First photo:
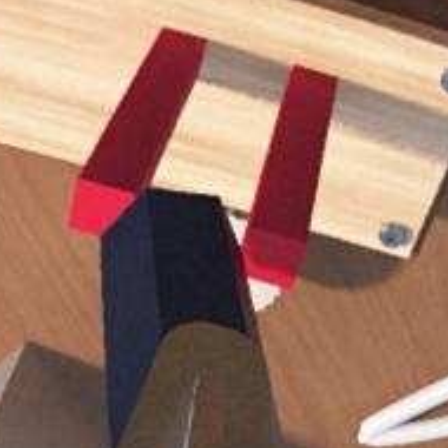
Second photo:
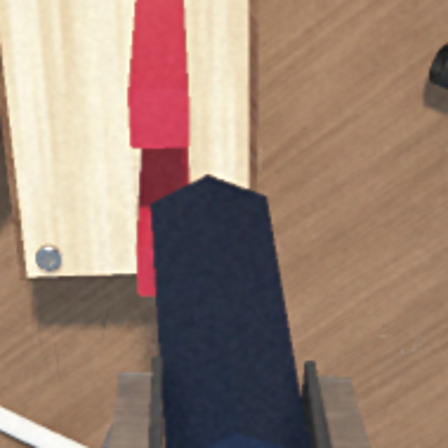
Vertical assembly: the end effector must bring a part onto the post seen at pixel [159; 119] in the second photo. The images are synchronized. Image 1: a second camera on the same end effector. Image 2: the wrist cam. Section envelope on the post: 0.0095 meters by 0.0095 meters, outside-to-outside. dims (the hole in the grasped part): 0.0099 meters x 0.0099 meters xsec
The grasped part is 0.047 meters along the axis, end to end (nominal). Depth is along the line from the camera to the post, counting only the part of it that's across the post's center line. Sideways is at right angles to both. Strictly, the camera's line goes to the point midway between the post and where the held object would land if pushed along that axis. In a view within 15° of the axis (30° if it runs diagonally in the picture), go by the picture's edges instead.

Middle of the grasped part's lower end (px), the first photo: (171, 242)
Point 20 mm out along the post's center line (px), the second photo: (158, 171)
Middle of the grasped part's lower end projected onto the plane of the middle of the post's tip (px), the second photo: (206, 191)
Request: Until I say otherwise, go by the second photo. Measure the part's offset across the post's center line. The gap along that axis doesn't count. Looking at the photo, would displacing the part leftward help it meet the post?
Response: Yes
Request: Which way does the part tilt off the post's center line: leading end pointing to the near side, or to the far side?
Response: Near side
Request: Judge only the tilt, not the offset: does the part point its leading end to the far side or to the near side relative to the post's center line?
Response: Near side
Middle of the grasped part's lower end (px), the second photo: (208, 223)
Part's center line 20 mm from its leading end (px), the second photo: (219, 320)
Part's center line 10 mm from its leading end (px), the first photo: (177, 287)
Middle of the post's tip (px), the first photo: (101, 211)
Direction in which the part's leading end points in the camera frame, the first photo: [-0.22, -0.67, 0.71]
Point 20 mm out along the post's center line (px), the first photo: (63, 292)
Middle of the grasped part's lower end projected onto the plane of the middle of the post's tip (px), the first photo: (188, 196)
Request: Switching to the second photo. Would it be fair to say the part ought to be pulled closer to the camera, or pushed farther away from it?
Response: pulled
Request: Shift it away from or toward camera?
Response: Toward
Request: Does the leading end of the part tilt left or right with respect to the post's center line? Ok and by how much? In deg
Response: Left, 2.3°
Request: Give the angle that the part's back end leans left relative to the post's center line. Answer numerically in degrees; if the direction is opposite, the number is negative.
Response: -2.3
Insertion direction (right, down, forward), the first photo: [0.06, -0.65, 0.76]
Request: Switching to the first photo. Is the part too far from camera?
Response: No
